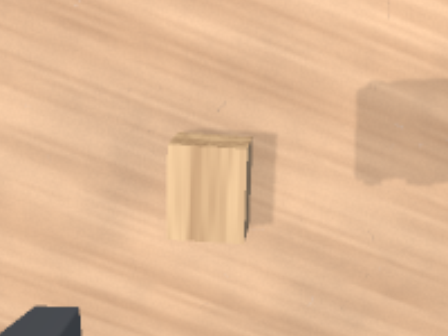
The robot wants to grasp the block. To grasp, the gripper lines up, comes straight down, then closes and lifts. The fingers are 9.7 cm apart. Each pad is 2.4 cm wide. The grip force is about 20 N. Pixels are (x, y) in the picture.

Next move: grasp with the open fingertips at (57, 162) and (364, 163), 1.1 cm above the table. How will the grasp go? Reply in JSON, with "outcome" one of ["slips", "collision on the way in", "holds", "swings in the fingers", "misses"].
{"outcome": "holds"}
